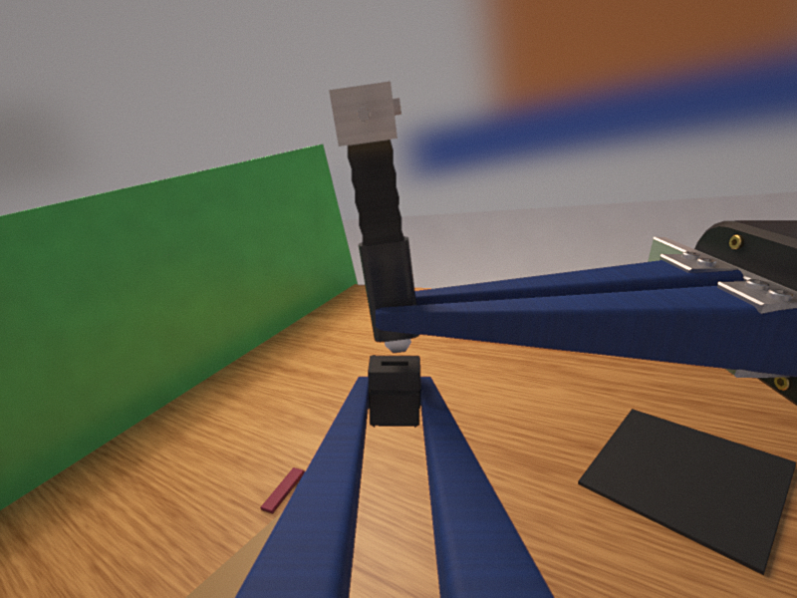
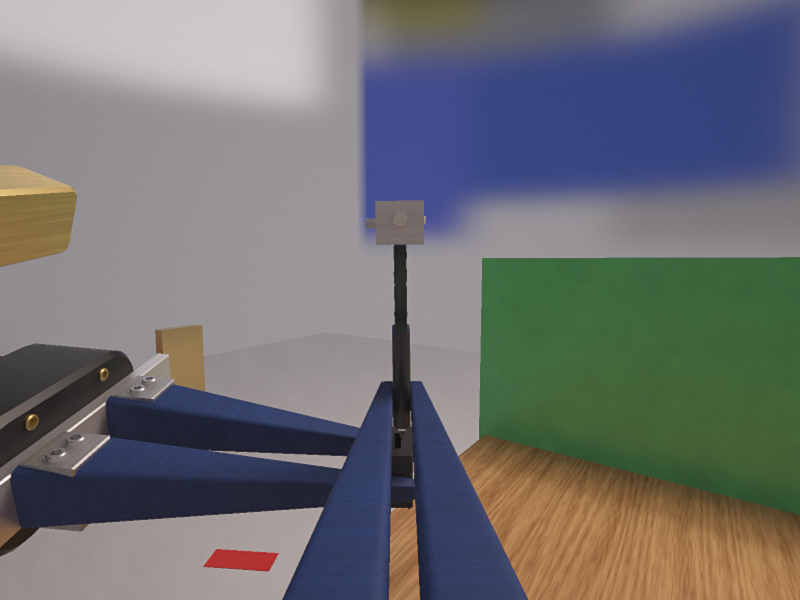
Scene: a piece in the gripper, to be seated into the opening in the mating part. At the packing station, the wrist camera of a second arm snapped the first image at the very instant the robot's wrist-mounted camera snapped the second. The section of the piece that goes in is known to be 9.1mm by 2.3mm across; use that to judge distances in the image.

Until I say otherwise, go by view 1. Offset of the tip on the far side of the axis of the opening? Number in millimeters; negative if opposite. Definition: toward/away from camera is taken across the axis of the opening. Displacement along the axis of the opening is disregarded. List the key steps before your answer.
View 1: tip at [399, 351], opening at [394, 363]
View 2: tip at [402, 434], opening at [397, 440]
Let g be the gap along the axis, d the offset away from view 1's camera, and s the offset to the right in view 1
s ≈ 1.7 mm
In view 1 it looks 4.0 mm out along the axis: 0.85 g + 0.53 d = 4.0
In view 2 it looks 1.6 mm across the axis (right is positive): 1.0 d - 0.04 s = 1.6
Solving: g = 3.7 mm, d = 1.7 mm
Answer: +1.7

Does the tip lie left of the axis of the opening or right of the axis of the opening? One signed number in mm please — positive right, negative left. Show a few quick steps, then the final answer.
Tip at [399, 351], opening at [394, 363]
Gap along the axis ≈ 3.6 mm
Pushed straight in, it lands at [399, 360]
Its miss has a component of 4.8 px right
Scale that way ≈ 2.88 px/mm
Offset = 4.8 / 2.88 = 1.7 mm
Answer: +1.7

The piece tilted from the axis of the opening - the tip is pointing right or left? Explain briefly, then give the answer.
Tip at [399, 351]
50 mm back along its center line: [378, 207]
If it were straight, that would be at [399, 206]
The difference has a component of 21.4 px left
At about 3.34 px/mm, that's 21.4 / 3.34 = 6.4 mm
Its rear end leans asin(6.4 / 50) = 7° that way, so its tip points right
Answer: Right
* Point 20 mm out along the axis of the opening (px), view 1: [394, 310]
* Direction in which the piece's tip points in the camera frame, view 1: [0.13, 0.91, 0.39]
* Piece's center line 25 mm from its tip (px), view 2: [401, 368]
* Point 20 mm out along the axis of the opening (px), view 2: [396, 392]
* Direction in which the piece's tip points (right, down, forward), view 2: [0.01, 0.99, 0.16]
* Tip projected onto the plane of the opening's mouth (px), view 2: [402, 443]

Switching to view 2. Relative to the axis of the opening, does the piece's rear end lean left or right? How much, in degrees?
0°
